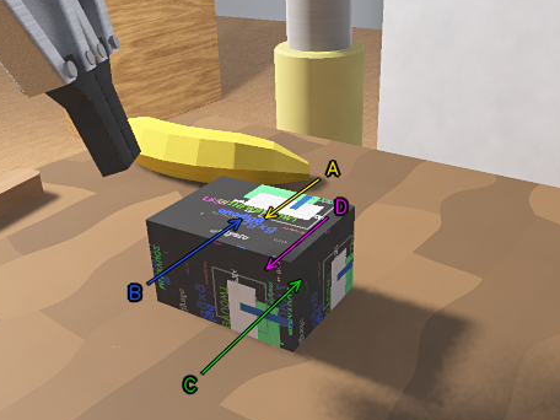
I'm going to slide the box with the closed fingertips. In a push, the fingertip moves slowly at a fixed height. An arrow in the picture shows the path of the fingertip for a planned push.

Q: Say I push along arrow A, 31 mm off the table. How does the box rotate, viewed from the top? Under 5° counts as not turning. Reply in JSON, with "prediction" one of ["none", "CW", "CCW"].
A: {"prediction": "none"}
